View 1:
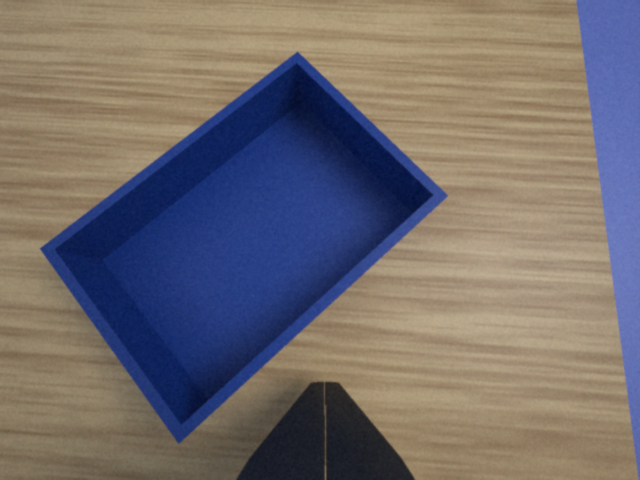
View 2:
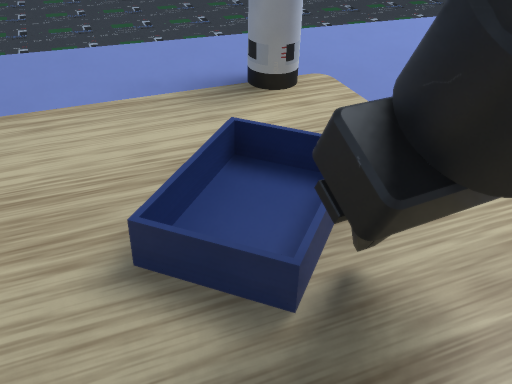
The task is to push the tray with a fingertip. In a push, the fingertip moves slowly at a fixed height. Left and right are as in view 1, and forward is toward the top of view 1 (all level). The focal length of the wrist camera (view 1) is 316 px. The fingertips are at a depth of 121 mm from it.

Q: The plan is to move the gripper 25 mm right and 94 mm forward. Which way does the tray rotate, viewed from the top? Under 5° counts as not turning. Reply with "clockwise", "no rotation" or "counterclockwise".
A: counterclockwise
